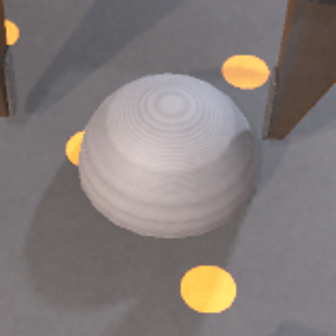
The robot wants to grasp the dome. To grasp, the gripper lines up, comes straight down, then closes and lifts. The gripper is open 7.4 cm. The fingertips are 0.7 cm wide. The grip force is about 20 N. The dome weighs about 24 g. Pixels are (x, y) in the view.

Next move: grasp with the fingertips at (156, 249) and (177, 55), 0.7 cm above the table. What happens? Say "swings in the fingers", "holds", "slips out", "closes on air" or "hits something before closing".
holds
